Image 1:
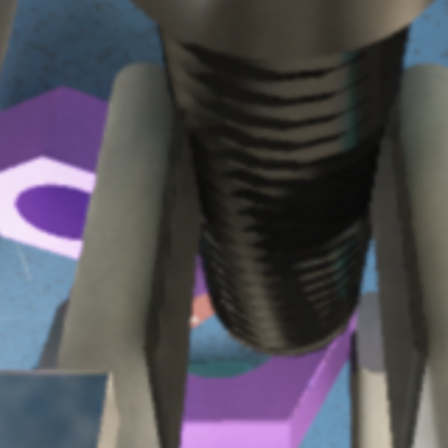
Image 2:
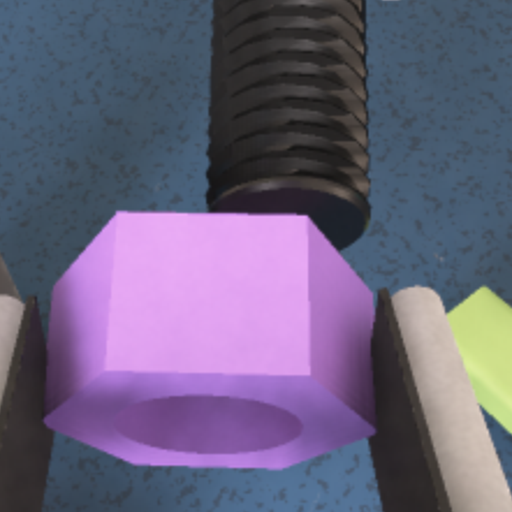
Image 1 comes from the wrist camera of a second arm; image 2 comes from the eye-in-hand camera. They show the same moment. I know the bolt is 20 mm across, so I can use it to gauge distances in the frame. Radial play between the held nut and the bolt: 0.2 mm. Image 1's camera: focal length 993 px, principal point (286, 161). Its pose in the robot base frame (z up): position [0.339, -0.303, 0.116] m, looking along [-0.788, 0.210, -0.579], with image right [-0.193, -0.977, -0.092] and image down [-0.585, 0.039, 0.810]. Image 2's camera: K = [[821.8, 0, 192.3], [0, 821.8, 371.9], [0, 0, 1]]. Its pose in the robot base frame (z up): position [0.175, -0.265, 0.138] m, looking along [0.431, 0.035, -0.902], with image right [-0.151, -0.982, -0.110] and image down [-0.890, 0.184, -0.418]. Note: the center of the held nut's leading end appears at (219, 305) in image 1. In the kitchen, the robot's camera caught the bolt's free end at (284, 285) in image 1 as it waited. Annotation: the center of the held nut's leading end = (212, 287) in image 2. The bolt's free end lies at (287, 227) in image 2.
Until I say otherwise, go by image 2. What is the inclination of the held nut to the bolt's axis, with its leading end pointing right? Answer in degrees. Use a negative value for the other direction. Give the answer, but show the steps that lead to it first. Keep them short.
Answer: Leading end at (212, 287)
10 mm back along its center line: (209, 367)
If it were straight, that would be at (209, 369)
The difference has a component of 0.6 px right
At about 8.94 px/mm, that's 0.6 / 8.94 = 0.1 mm
Its tail end leans asin(0.1 / 10) = 1° that way, so its leading end points left
So: -1
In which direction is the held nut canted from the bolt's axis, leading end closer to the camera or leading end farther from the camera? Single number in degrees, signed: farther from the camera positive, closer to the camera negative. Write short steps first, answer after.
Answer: If it were straight, the held nut would be seen about 66° from end-on
It's seen about 62° from end-on
Its tail end leans 66 - 62 = 4° closer to the camera, so its leading end points farther from the camera
So: 4
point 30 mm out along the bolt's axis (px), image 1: (284, 358)
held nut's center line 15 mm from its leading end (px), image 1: (226, 347)
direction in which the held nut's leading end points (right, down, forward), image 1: [-0.01, -0.54, -0.84]
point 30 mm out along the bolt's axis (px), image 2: (286, 479)
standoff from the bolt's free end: 7.9 mm
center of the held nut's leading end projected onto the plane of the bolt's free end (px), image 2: (214, 227)
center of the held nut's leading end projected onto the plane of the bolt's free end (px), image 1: (216, 283)
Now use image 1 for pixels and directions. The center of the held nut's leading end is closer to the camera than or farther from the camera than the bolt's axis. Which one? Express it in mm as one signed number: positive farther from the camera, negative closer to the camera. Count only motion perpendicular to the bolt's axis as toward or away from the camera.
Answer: 1.1
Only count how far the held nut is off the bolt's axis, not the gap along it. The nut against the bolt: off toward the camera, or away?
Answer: away
